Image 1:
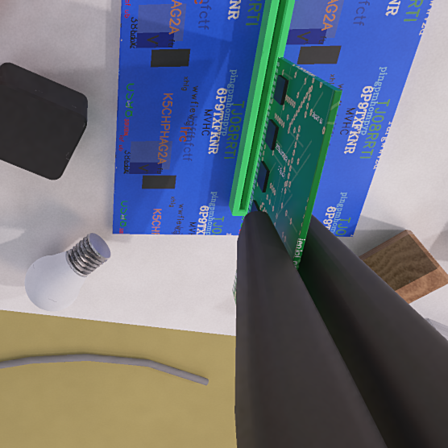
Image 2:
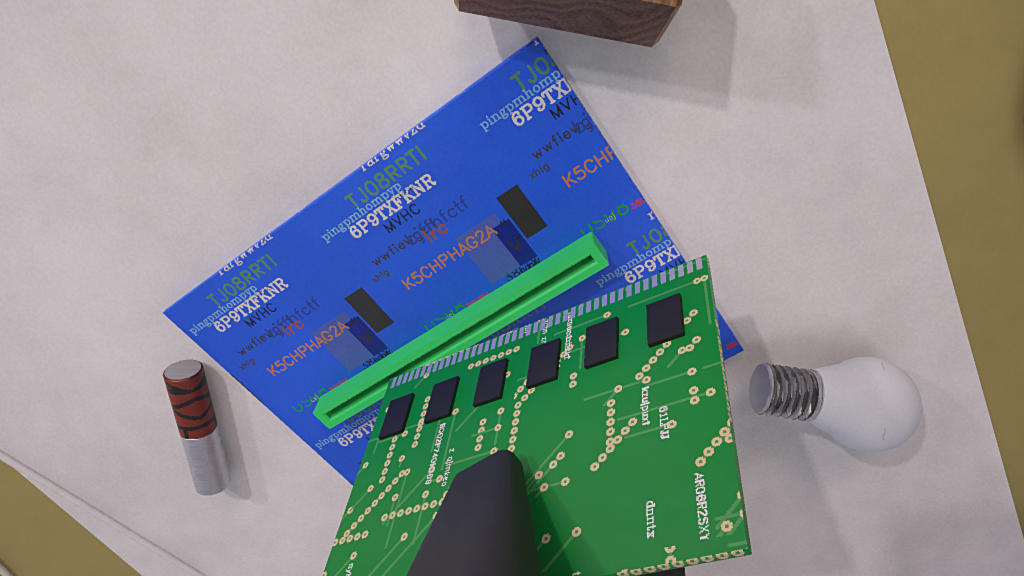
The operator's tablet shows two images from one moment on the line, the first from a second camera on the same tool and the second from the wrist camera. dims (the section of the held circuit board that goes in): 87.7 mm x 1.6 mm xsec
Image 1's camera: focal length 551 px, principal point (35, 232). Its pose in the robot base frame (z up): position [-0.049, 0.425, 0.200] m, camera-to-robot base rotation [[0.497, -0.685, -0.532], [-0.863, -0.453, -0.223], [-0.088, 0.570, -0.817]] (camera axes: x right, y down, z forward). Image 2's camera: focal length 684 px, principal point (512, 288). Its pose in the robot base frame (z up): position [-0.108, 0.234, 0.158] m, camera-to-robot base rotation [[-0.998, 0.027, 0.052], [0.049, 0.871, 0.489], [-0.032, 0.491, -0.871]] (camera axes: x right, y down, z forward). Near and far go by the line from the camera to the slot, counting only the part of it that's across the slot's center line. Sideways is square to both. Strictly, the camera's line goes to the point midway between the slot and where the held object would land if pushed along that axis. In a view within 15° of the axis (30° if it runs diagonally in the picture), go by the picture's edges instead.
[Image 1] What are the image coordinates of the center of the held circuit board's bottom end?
(255, 184)
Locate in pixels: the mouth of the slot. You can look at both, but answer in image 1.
(262, 104)
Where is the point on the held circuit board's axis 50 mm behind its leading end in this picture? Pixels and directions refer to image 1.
(283, 241)
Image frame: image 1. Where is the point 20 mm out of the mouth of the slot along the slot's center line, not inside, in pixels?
(278, 128)
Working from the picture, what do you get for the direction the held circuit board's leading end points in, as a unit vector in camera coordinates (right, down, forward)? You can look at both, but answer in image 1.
[0.20, -0.40, 0.90]
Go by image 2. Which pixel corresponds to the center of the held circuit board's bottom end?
(530, 325)
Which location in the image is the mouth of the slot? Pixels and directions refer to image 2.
(450, 344)
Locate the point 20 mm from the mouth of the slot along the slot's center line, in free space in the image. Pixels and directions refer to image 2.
(440, 391)
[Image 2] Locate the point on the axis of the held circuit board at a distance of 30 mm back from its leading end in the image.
(515, 428)
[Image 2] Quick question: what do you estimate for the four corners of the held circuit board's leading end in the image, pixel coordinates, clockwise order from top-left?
(396, 376), (696, 257), (699, 263), (400, 379)
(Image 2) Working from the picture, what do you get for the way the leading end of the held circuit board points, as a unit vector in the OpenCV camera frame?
[0.13, -0.65, 0.75]
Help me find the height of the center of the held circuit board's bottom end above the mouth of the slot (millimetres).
12.0 mm
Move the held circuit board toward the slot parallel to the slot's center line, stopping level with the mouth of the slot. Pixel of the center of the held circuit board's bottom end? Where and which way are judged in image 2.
(531, 300)
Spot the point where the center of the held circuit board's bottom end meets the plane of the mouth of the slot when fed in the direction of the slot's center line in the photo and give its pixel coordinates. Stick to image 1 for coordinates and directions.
(247, 168)
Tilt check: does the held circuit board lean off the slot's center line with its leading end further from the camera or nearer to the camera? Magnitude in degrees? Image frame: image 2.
nearer, 12°
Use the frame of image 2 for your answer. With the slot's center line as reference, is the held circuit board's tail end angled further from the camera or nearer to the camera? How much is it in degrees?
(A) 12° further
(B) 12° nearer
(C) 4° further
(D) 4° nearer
A
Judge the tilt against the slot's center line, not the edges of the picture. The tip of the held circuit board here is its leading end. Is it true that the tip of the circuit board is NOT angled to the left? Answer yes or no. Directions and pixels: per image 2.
yes
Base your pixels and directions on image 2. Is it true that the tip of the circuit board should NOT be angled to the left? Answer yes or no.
no
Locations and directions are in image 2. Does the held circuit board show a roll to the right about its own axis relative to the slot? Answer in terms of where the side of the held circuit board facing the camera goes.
yes
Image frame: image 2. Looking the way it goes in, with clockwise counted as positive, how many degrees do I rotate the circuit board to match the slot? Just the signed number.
-3
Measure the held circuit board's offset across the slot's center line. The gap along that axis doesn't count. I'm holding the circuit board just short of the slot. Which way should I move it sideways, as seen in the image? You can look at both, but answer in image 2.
Left.
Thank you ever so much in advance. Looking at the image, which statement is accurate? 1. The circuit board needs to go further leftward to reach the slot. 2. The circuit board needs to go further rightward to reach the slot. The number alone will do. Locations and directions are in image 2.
1
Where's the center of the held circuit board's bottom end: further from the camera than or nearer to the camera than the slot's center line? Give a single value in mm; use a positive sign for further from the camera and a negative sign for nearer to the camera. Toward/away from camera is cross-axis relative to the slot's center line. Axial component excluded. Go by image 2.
-16.1
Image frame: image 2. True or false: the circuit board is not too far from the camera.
True
